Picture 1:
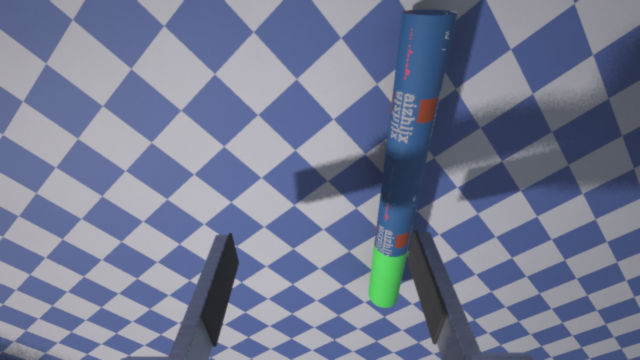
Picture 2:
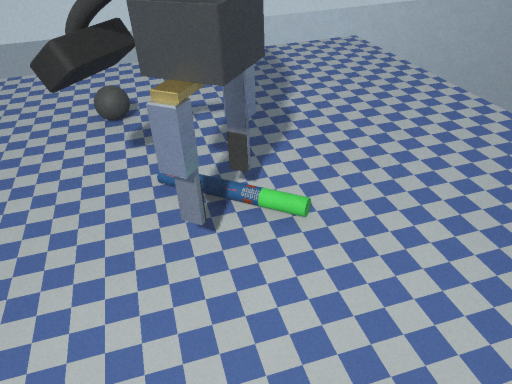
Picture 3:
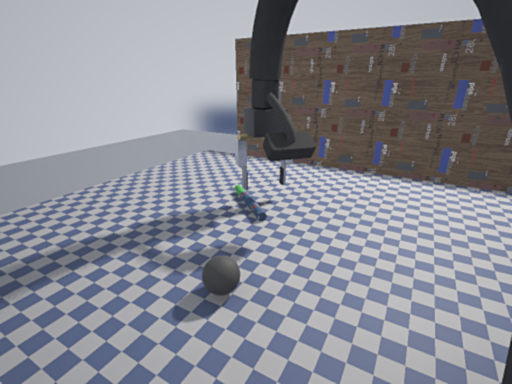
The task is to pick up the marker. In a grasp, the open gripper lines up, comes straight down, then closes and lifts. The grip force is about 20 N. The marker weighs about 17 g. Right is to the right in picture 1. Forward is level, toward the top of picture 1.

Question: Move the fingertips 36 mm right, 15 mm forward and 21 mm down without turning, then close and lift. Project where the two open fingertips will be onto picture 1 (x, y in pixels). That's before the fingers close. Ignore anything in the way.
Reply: [326, 186] and [490, 184]

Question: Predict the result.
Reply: It's held firmly, and lifts cleanly.
